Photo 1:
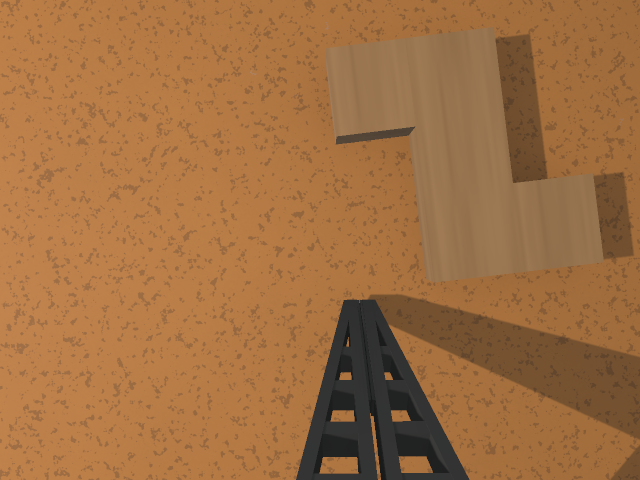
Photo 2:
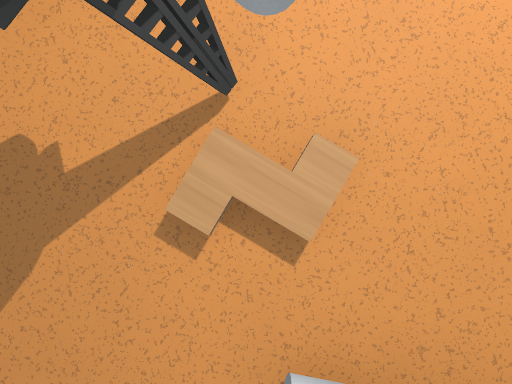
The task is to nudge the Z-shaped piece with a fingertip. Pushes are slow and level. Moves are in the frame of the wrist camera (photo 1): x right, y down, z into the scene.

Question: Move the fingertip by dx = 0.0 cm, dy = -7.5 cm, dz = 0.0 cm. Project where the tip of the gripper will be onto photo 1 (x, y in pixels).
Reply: (358, 60)

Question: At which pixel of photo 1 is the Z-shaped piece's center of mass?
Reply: (458, 158)

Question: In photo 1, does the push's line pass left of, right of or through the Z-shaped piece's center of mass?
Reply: Left of it

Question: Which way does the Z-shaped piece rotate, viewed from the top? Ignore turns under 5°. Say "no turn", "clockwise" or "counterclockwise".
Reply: clockwise

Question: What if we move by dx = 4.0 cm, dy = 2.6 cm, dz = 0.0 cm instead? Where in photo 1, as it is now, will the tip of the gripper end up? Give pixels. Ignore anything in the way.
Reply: (489, 393)

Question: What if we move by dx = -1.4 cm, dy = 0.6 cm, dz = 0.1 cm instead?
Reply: (314, 324)
